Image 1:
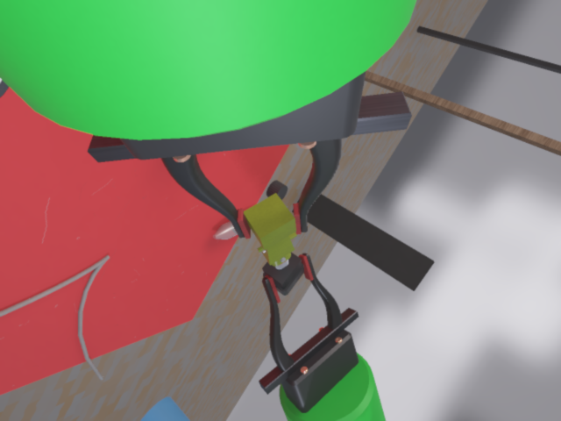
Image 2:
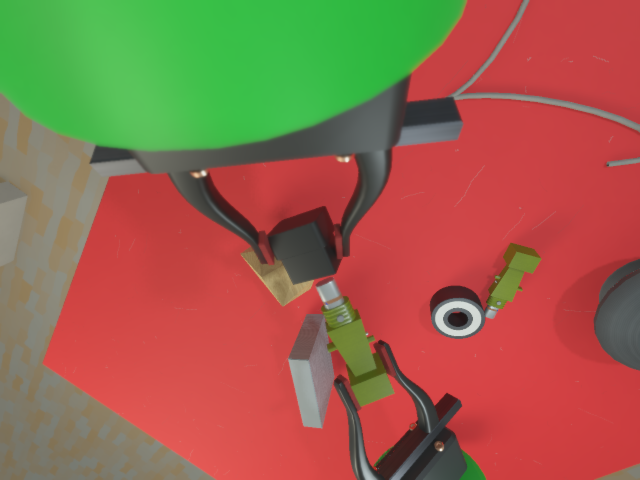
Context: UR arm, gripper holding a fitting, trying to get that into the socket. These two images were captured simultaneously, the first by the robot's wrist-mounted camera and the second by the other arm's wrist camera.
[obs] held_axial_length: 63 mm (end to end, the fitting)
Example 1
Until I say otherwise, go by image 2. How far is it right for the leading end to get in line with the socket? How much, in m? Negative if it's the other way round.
-0.0002
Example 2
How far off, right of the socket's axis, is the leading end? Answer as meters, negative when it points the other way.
0.0002
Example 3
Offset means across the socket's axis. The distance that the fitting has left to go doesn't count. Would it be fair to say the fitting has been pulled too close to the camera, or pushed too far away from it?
pulled
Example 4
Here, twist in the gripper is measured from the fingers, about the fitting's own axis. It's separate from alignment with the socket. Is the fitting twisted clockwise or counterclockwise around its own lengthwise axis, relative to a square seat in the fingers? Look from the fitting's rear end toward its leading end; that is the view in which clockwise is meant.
counterclockwise
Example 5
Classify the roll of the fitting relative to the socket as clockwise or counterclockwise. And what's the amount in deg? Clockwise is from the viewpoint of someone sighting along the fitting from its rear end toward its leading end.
clockwise, 20°
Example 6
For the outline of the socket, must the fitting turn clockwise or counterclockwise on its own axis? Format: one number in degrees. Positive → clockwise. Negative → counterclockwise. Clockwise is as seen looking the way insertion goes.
-20
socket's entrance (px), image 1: (281, 264)
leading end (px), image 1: (281, 263)
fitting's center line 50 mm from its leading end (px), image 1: (272, 228)
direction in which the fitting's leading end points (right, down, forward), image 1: [0.10, 0.49, 0.87]
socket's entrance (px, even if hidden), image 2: (318, 269)
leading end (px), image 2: (324, 281)
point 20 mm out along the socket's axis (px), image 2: (335, 306)
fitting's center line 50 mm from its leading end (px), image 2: (364, 367)
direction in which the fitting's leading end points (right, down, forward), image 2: [-0.39, -0.87, -0.31]
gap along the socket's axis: 0.0055 m
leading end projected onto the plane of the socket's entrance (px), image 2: (319, 271)
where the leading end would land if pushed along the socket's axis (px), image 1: (282, 266)
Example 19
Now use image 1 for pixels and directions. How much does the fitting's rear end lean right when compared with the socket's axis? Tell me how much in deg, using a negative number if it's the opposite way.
0
